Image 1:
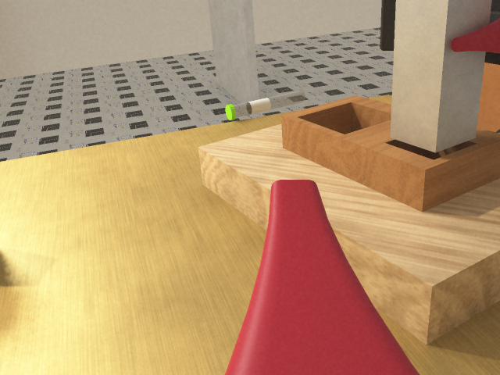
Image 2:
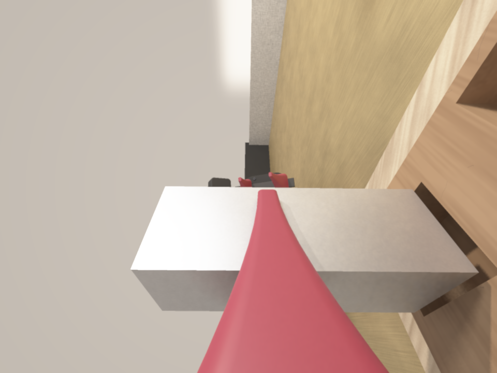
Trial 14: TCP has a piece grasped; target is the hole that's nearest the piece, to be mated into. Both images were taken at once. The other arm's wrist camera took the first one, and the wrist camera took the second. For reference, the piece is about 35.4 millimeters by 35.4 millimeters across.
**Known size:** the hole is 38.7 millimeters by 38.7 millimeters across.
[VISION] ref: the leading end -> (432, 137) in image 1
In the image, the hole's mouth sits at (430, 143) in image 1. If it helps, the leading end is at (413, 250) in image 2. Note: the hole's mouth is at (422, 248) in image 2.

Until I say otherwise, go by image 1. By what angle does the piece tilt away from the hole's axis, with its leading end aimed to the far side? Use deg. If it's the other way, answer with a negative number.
0
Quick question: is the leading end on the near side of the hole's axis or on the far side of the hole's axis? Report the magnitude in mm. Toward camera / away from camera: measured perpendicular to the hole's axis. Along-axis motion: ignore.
0 mm
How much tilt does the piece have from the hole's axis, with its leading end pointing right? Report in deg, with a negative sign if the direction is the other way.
0
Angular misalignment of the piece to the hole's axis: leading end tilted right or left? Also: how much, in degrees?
0 degrees
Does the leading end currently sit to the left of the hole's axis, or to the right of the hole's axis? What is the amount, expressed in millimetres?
Right, 1 mm
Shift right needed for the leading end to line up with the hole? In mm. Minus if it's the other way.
-1
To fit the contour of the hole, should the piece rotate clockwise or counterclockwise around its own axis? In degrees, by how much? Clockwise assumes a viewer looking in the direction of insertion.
0 degrees
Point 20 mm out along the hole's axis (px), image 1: (432, 112)
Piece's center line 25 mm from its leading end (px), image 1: (435, 98)
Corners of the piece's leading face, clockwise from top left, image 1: (390, 137), (428, 124), (475, 138), (435, 152)
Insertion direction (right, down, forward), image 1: [0.08, 0.90, 0.43]
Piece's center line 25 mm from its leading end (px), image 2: (352, 249)
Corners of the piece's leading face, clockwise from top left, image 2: (412, 189), (478, 272), (414, 312), (376, 237)
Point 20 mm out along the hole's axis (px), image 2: (373, 248)
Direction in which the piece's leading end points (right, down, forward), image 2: [1.00, 0.01, 0.01]
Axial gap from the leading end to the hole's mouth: 4 mm
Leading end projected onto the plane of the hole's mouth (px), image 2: (422, 250)
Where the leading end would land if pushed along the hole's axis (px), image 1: (431, 143)
